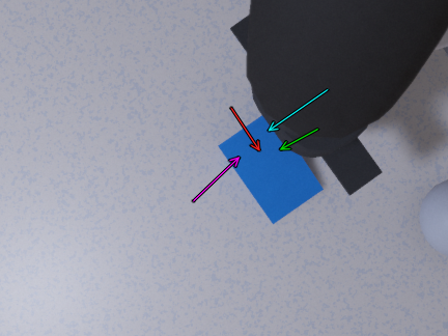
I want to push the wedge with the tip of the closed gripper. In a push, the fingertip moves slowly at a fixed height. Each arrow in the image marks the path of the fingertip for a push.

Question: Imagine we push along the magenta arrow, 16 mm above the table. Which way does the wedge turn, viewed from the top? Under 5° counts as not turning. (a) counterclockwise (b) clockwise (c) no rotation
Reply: b
